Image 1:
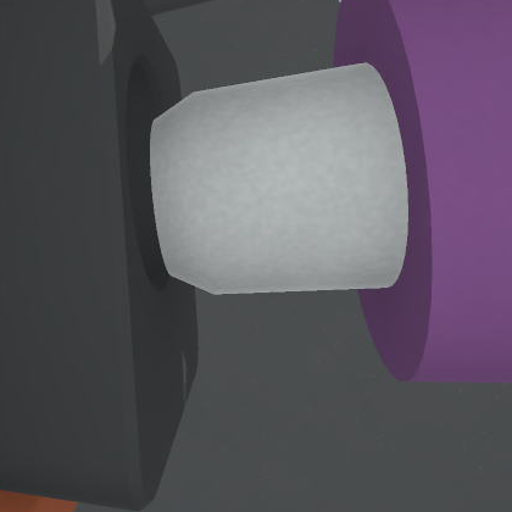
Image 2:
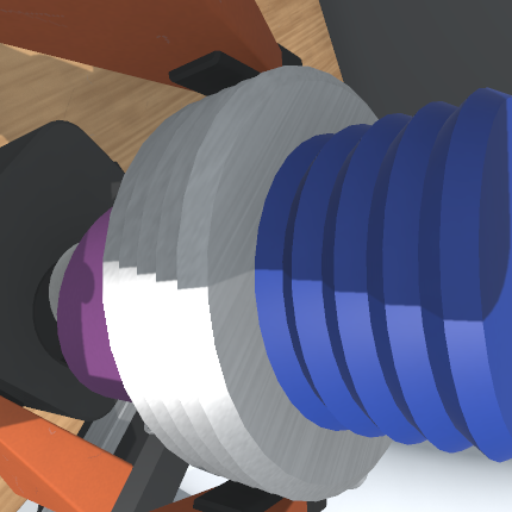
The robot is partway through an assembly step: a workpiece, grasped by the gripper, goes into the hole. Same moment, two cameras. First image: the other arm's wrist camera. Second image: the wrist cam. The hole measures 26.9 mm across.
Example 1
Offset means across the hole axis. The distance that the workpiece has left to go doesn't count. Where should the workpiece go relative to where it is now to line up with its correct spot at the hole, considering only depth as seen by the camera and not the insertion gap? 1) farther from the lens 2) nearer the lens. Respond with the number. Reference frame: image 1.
2

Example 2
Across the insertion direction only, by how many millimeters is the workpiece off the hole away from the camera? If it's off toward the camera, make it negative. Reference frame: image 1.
+2.7 mm

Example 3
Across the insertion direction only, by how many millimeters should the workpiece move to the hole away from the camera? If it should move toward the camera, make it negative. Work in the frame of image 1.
-2.7 mm

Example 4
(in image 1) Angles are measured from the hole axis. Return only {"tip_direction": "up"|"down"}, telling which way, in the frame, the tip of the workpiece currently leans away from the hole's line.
{"tip_direction": "down"}

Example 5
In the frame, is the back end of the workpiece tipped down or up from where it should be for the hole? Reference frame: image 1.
up

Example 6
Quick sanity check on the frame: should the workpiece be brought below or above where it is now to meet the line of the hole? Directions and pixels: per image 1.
Above

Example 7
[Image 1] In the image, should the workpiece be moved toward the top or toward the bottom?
Top

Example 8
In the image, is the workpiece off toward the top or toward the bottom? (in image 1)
Bottom

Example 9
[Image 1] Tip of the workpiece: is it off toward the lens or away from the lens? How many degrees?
Toward the lens, 1.6°

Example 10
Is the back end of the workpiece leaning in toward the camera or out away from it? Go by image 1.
away

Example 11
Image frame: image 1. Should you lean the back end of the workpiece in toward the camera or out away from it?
toward
